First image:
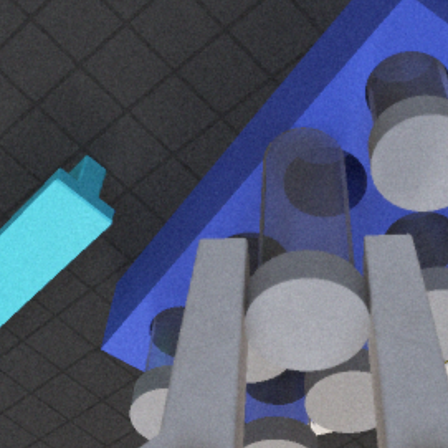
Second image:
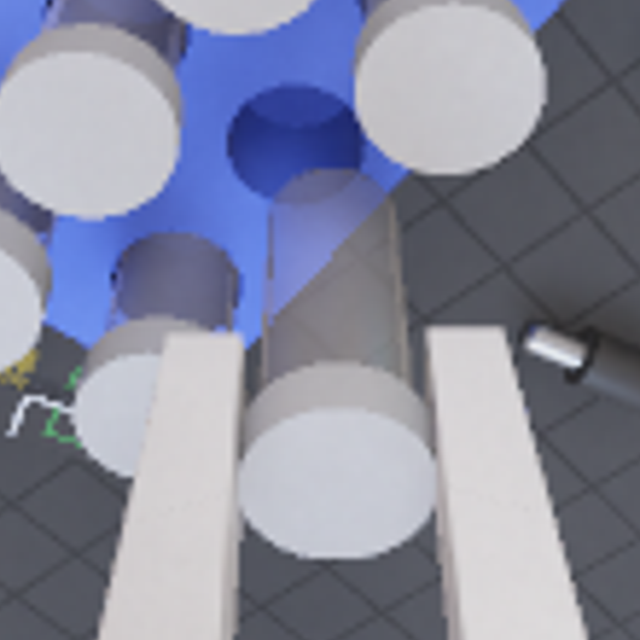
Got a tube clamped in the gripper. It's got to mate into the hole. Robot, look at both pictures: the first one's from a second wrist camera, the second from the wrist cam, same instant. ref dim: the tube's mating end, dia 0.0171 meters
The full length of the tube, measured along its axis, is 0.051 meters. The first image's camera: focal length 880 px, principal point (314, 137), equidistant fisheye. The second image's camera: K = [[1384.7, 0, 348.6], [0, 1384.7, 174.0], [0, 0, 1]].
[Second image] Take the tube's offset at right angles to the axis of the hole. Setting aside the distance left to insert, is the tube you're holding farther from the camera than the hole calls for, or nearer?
Farther
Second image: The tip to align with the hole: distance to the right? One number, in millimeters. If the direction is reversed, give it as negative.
-5
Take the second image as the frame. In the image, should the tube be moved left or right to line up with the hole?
Left
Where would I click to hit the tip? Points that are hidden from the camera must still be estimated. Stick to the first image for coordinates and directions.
(303, 160)
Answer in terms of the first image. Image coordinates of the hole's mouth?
(325, 183)
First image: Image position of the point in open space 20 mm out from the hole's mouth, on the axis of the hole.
(328, 237)
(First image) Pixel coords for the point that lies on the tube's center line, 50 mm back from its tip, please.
(307, 321)
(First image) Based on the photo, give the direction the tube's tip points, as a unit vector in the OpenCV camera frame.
[-0.02, -0.50, 0.86]
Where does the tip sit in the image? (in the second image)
(332, 219)
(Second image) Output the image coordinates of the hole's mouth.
(296, 146)
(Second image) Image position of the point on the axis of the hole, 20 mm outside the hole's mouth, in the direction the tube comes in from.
(294, 226)
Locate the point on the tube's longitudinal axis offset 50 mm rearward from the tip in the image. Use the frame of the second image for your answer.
(337, 478)
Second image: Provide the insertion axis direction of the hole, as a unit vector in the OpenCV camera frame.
[-0.02, -0.50, 0.86]
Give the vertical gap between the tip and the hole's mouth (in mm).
5 mm
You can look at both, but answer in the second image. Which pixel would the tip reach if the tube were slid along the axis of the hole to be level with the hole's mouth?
(331, 201)
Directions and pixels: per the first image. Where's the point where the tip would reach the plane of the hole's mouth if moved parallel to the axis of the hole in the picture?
(303, 149)
